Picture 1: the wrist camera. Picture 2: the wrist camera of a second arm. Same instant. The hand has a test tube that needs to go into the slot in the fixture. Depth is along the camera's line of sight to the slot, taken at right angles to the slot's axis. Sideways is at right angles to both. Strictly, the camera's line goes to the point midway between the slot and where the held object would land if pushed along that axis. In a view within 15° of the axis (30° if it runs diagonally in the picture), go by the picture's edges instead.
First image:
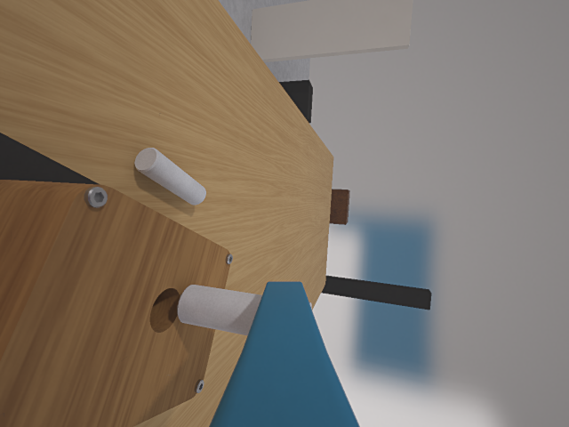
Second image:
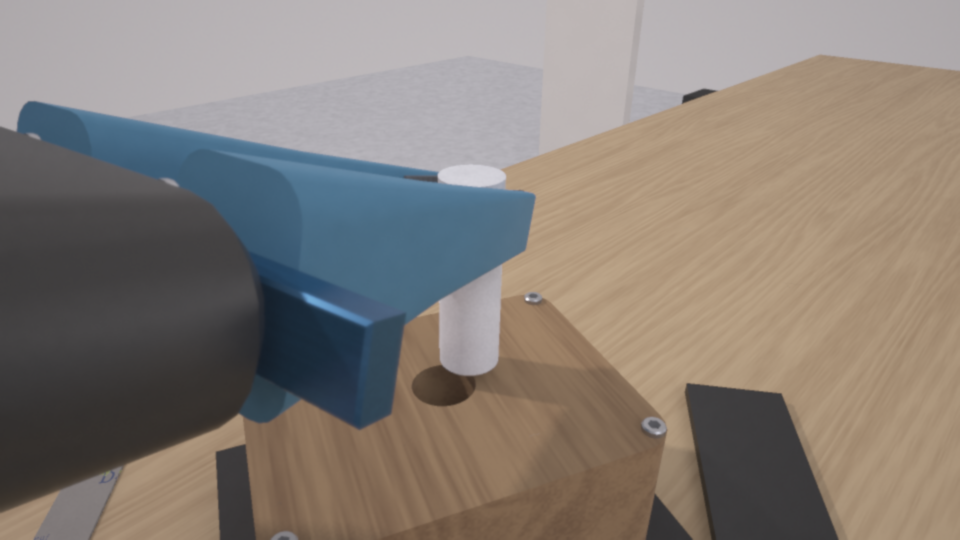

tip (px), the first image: (187, 303)
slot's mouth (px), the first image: (166, 309)
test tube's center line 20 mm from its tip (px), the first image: (224, 309)
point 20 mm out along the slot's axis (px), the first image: (204, 317)
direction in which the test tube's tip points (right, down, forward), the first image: [-0.96, -0.07, 0.26]
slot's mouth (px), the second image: (443, 384)
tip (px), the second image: (469, 359)
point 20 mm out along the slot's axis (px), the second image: (442, 330)
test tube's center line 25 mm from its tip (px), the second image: (470, 289)
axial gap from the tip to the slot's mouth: 3.7 mm
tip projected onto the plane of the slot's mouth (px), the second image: (469, 369)
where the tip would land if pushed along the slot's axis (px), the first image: (181, 301)
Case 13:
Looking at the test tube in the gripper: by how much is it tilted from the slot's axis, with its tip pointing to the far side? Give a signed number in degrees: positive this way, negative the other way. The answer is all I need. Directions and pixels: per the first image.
-1
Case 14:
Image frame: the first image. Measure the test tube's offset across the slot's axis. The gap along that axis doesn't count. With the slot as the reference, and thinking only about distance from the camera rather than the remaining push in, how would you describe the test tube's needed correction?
Closer to the camera
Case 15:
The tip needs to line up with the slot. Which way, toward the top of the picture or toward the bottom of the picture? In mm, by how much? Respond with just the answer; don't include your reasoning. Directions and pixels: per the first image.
4.7 mm down
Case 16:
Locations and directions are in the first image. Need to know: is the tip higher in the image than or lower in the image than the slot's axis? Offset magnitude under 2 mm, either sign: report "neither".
higher
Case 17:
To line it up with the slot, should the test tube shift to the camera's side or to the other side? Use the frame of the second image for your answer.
the camera's side
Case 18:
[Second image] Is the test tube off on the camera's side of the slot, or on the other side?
the other side
